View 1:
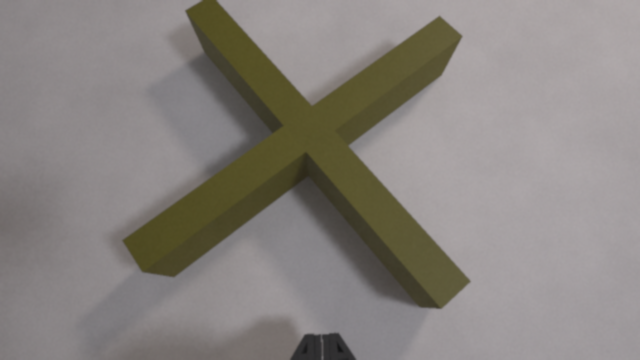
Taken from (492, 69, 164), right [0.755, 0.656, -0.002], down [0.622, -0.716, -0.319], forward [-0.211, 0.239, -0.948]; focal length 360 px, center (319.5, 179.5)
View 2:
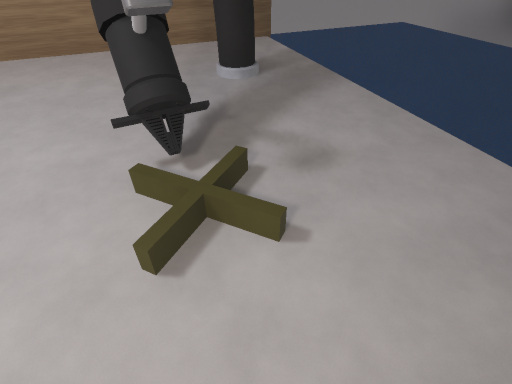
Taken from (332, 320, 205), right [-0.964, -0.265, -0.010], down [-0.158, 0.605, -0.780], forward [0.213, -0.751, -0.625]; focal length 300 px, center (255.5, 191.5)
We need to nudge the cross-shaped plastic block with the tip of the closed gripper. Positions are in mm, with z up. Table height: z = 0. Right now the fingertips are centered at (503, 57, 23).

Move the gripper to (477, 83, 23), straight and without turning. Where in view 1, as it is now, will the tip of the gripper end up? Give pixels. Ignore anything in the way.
(316, 245)

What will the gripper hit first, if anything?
Nothing
